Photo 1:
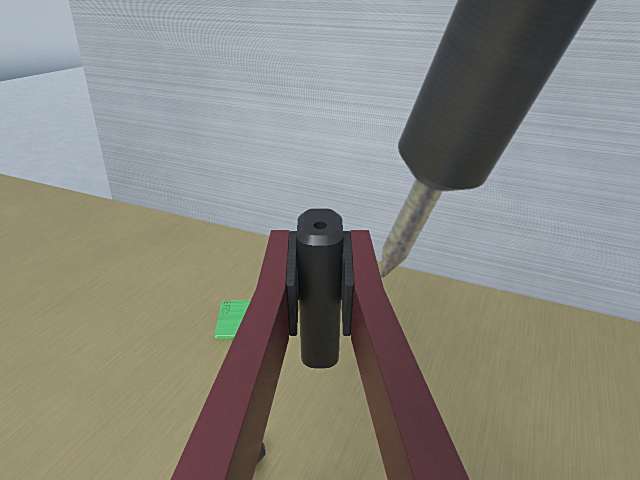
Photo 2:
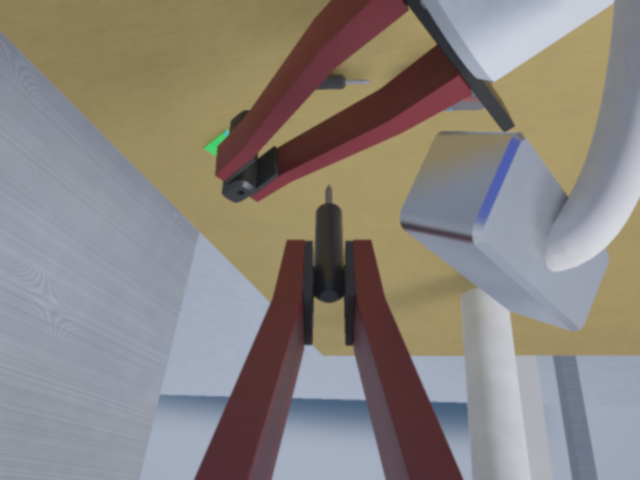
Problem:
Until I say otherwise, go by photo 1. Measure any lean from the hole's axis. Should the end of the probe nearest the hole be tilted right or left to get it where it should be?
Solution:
right
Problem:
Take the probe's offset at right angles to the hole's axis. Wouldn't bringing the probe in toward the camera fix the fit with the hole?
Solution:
No
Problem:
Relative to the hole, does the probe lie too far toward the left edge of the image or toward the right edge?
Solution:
It lies too far toward the right edge.
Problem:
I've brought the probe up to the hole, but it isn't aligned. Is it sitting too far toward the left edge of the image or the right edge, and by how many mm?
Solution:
The right edge, 11.0 mm
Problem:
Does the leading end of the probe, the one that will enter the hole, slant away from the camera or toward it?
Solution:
away
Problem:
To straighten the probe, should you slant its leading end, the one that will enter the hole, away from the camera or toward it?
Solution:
toward
